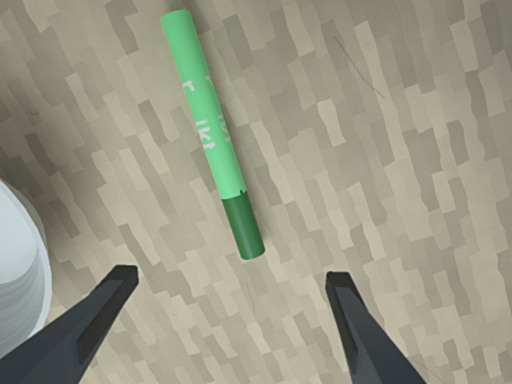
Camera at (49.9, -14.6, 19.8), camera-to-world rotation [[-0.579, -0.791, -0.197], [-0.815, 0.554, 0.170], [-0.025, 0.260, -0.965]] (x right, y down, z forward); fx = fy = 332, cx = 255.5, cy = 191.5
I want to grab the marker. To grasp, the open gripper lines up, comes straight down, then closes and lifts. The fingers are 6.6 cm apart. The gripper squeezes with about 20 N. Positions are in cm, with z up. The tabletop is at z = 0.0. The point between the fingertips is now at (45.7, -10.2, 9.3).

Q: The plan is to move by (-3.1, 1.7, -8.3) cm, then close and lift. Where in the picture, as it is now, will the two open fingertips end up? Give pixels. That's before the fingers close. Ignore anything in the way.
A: (199, 258) and (305, 262)

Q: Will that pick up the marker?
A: No

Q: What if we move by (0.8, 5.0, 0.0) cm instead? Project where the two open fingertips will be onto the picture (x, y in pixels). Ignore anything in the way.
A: (25, 326) and (199, 332)

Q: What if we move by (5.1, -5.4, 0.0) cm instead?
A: (163, 55) and (386, 59)

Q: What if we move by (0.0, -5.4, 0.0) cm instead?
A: (263, 190) and (467, 195)
